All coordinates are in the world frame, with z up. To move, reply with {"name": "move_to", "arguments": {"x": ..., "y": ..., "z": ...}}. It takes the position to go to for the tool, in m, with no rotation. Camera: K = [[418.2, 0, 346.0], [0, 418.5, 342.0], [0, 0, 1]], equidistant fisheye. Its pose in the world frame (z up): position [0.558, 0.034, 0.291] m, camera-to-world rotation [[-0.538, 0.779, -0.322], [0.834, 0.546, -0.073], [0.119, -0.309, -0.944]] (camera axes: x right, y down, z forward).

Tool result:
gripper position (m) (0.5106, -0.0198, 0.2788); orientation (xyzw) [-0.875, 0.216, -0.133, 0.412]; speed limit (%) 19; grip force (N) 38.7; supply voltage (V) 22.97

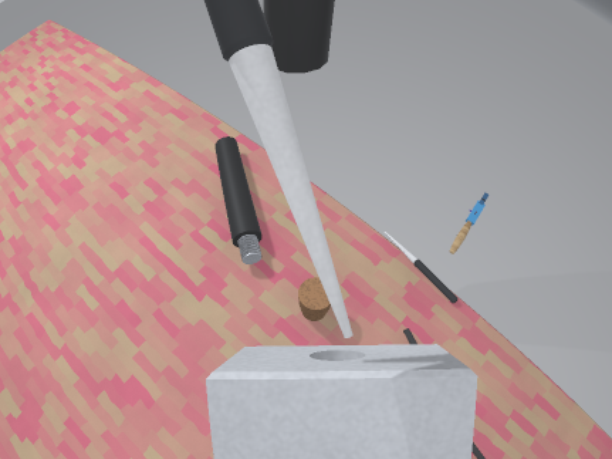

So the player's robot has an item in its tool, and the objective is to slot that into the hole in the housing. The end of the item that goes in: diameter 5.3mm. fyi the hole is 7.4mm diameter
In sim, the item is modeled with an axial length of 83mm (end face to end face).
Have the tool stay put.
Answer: {"name": "move_to", "arguments": {"x": 0.5106, "y": -0.0198, "z": 0.2788}}
